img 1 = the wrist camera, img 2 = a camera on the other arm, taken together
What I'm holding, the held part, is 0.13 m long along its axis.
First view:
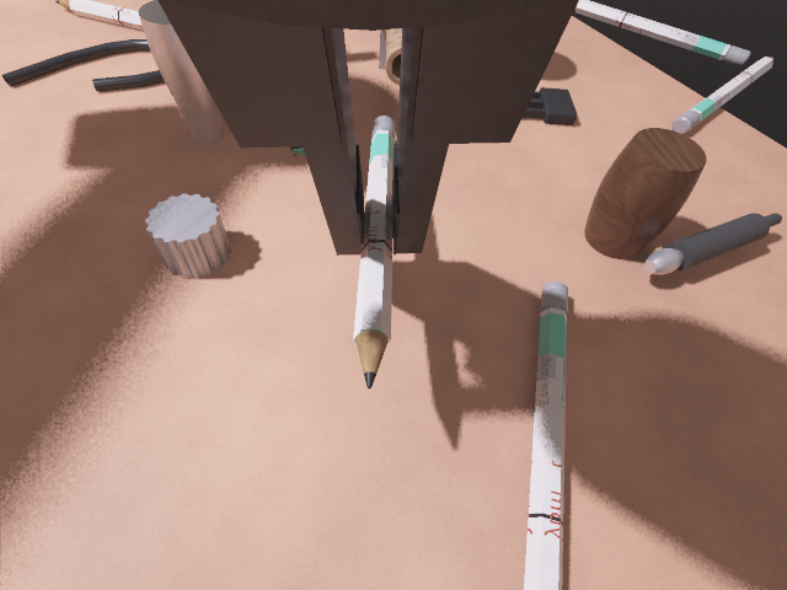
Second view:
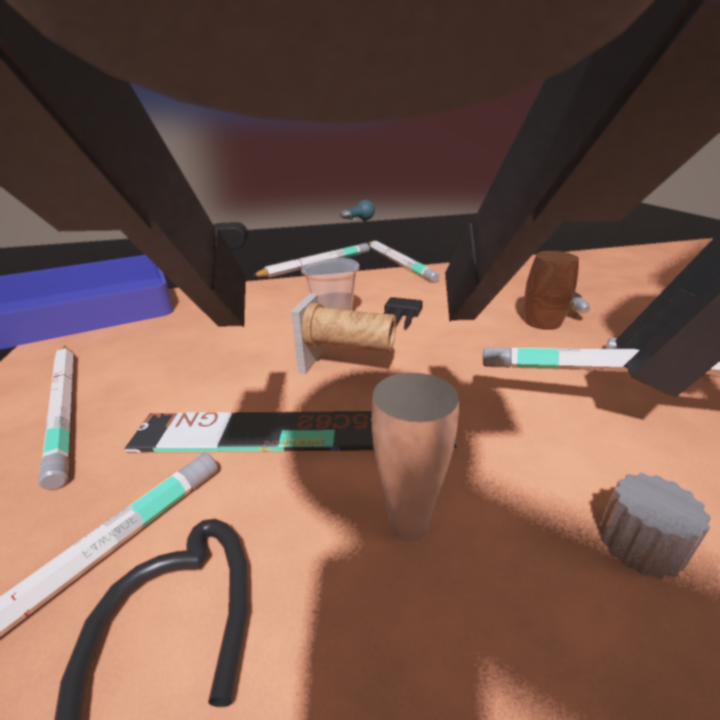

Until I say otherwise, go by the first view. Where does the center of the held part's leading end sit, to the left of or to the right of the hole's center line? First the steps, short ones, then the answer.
Leading end at x=383, y=125, hole at x=406, y=67
Gap along the axis ≈ 46.6 mm
Pushed straight in, it lands at x=384, y=69
Its miss has a component of 21.5 px left
Scale that way ≈ 2.06 px/mm
Offset = 21.5 / 2.06 = 10.4 mm
So: Left
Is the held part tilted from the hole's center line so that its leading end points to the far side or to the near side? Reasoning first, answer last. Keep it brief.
If it were straight, the held part would be seen about 33° from end-on
It's seen about 26° from end-on
Its back end leans 33 - 26 = 7° to the near side, so its leading end points to the far side
So: Far side
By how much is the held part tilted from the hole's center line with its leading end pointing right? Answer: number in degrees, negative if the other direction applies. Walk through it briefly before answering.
Leading end at x=383, y=125
50 mm back along its center line: x=380, y=191
If it were straight, that would be at x=382, y=205
The difference has a component of 1.9 px left
At about 2.81 px/mm, that's 1.9 / 2.81 = 0.7 mm
Its back end leans asin(0.7 / 50) = 1° that way, so its leading end points right
So: 1
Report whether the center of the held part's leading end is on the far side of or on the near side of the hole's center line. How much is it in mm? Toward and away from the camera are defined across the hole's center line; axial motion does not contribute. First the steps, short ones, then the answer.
The first view: leading end at x=383, y=125, hole at x=406, y=67
The second view: leading end at x=482, y=357, hole at x=392, y=333
Let g be the gap along the axis, d the offset away from the first view's camera, and s the offset to the right in the first view
s ≈ -10.5 mm
In the first view it looks 21.5 mm out along the axis: 0.45 g + 0.89 d + 0.04 s = 21.5
In the second view it looks 44.1 mm out along the axis: 0.98 g + 0.1 d + 0.16 s = 44.1
Solving: g = 46.6 mm, d = 1.1 mm
So: 1.1 mm to the far side
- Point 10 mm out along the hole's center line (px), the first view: x=406, y=78
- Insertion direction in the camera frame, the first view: [0.00, -0.80, 0.60]
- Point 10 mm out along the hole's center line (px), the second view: x=411, y=335
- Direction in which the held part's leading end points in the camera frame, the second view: [-0.94, -0.03, 0.34]
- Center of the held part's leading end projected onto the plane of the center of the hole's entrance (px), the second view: x=387, y=345
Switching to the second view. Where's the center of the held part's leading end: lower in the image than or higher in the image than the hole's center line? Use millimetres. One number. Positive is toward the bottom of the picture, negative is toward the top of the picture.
6.4
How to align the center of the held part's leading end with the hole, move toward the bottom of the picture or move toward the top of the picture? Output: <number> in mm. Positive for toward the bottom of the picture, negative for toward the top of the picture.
-6.4
